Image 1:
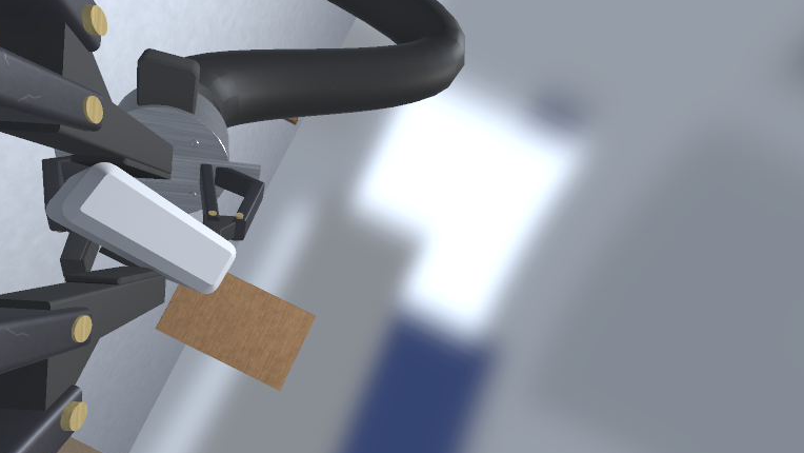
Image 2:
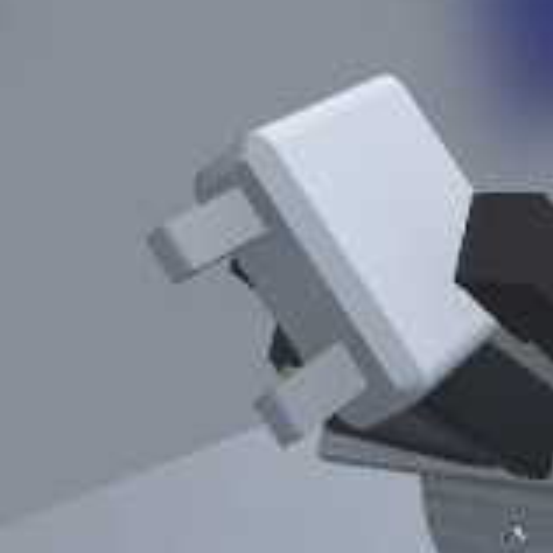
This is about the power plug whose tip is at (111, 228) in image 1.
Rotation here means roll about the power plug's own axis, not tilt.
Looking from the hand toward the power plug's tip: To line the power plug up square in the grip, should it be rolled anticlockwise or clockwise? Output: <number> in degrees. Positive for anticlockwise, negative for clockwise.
+30
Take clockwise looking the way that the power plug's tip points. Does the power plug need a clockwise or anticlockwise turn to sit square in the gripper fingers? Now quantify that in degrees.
30 degrees anticlockwise
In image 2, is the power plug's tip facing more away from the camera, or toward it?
toward
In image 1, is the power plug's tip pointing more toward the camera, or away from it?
away
